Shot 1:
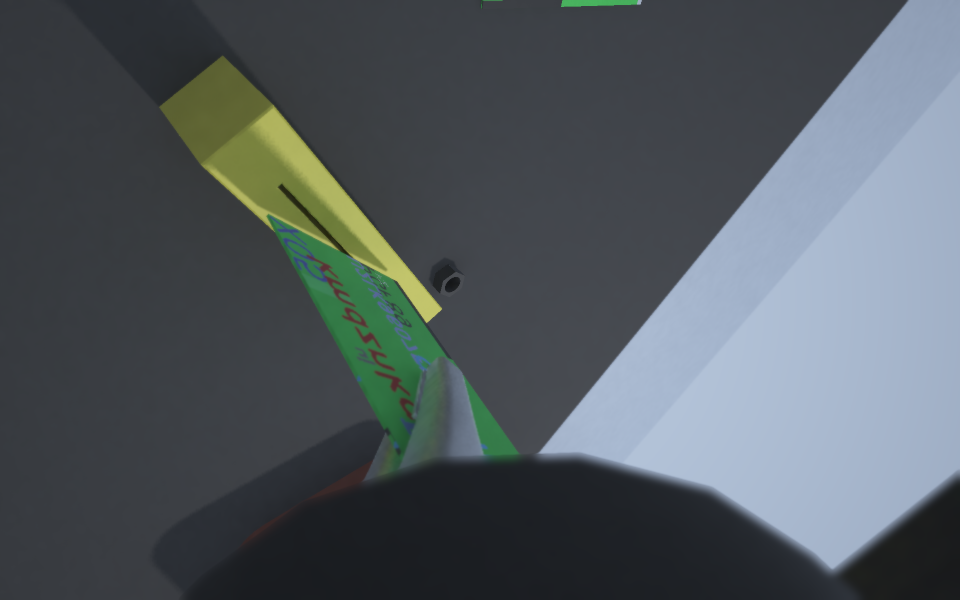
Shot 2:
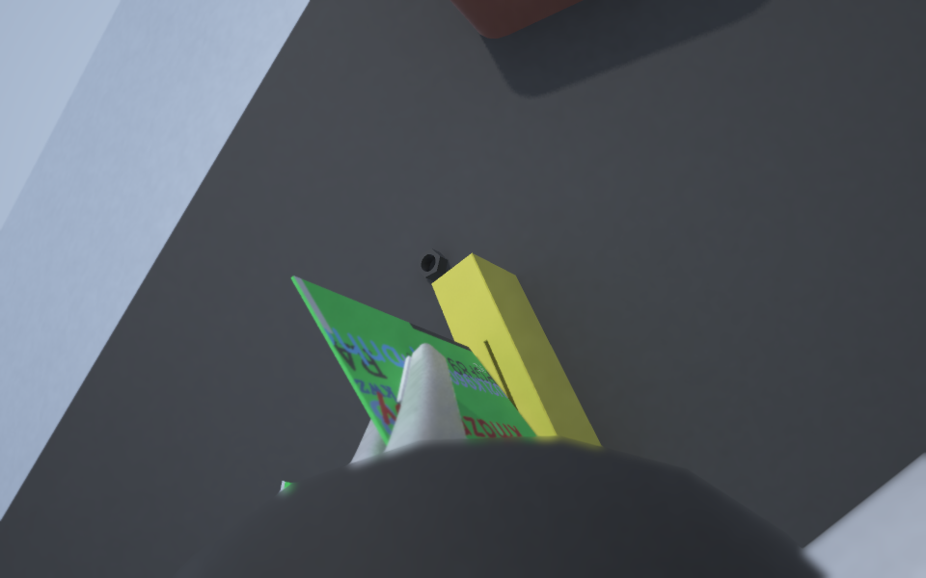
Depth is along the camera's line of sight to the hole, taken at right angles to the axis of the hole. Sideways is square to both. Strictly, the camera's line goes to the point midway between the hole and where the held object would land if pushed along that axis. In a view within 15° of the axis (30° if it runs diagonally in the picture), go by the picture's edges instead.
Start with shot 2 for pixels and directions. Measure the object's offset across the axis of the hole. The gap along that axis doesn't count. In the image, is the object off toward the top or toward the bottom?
Top
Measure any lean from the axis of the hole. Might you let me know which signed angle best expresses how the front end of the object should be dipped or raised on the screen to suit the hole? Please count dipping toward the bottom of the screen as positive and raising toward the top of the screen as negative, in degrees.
-3.1°
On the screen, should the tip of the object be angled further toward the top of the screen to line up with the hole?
Yes
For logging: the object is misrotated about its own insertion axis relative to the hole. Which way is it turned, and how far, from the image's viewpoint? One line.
counterclockwise 14.2 degrees
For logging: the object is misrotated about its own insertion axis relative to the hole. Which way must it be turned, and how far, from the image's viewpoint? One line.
clockwise 14.2 degrees
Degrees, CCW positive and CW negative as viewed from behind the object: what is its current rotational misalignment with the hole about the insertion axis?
14.2°
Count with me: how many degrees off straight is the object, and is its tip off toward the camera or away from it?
4.7 degrees, away from the camera.
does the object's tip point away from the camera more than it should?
yes
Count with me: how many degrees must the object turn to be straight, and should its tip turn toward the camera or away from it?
4.7 degrees, toward the camera.
